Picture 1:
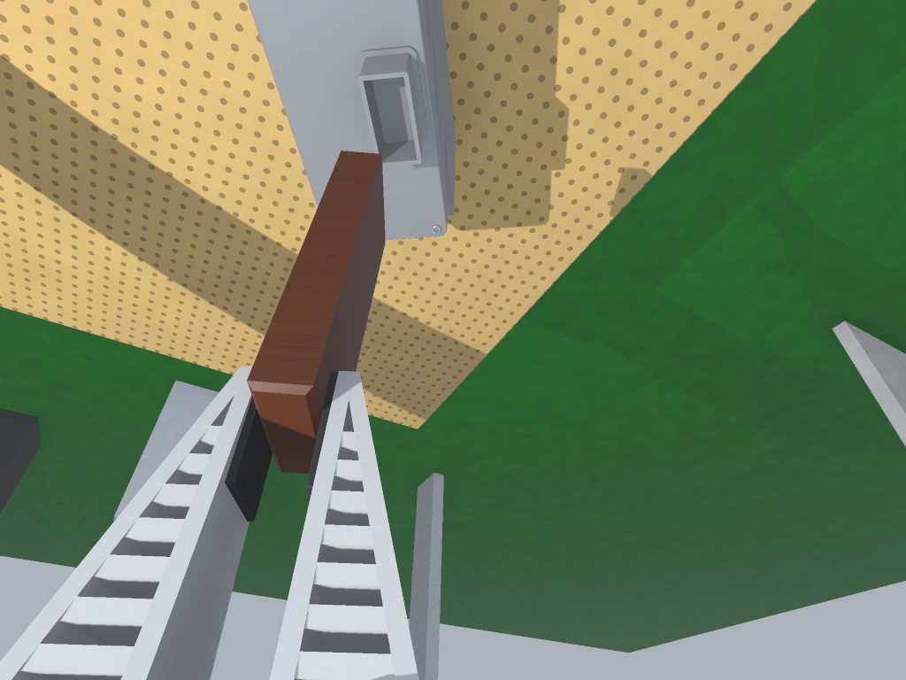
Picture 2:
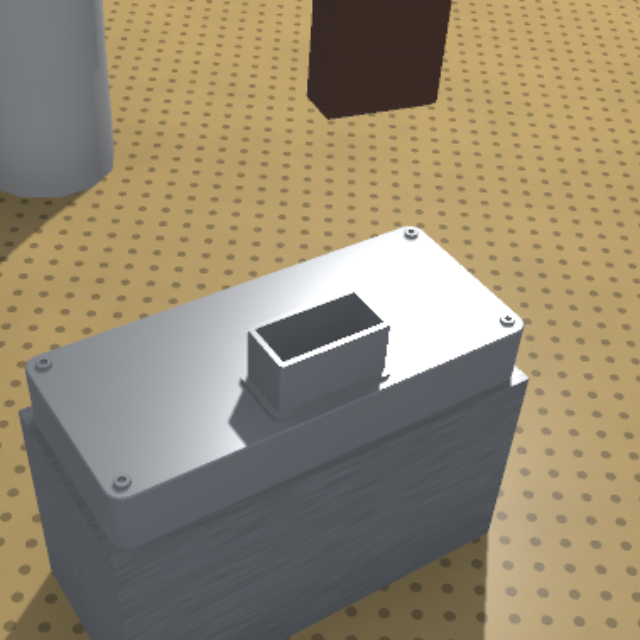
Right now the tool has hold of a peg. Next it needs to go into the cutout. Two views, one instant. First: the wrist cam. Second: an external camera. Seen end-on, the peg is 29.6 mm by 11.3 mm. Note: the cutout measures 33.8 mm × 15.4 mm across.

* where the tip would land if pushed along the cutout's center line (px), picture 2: (351, 314)
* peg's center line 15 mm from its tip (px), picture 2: (377, 44)
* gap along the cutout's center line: 67.3 mm

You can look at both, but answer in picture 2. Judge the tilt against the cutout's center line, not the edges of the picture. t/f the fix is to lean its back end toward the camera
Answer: true

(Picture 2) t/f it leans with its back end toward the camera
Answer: false
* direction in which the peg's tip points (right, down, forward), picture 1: [0.05, -0.73, 0.69]
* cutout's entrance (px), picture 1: (391, 122)
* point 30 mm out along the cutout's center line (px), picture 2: (326, 239)

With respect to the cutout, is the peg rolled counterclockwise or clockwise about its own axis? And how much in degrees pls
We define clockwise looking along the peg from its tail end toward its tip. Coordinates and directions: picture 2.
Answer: 9 degrees clockwise

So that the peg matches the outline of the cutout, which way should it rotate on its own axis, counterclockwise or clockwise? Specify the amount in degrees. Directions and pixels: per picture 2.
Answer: 9 degrees counterclockwise
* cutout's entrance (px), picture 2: (320, 325)
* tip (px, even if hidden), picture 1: (365, 197)
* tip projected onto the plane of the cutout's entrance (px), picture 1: (387, 96)
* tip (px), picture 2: (371, 103)

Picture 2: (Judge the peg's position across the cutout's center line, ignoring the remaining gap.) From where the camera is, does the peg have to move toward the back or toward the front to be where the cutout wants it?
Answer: front

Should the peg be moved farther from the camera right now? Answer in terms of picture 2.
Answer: No
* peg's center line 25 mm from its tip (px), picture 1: (349, 248)
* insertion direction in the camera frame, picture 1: [0.02, -0.75, 0.66]
